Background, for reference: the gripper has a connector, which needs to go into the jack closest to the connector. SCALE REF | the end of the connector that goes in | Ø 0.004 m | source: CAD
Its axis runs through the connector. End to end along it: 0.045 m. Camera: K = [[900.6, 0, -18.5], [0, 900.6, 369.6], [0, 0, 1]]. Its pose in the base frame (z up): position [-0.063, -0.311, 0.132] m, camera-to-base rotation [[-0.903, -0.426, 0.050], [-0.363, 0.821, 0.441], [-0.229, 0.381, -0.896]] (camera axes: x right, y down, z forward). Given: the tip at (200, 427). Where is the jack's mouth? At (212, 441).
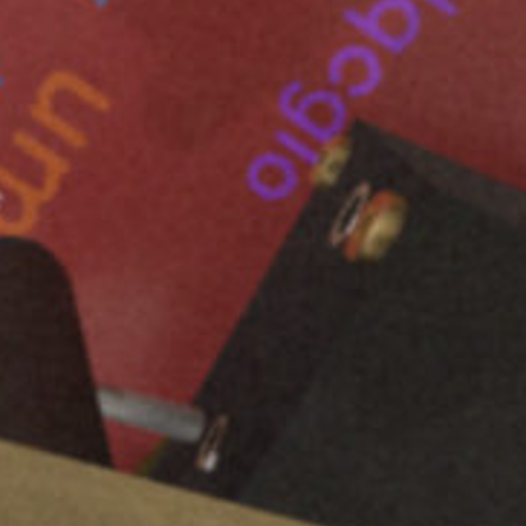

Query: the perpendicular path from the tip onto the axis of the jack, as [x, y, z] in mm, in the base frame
[0.0, 0.0, 2.4]
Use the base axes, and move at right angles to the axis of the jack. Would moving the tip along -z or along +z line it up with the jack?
+z
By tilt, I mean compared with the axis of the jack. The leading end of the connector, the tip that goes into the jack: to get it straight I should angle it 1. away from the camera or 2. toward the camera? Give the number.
2
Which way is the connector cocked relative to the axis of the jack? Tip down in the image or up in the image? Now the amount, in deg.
Up, 9°
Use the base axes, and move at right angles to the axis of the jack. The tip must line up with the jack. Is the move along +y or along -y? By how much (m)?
0.0000 m
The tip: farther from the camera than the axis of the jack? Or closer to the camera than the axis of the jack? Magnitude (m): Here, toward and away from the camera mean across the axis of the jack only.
Farther, 0.0022 m
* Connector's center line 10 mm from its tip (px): (122, 404)
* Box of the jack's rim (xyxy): [202, 423, 221, 459]
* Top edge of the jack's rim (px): (220, 423)
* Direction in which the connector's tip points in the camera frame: [0.95, 0.27, 0.14]
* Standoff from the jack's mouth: 0.0015 m
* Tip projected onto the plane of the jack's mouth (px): (212, 432)
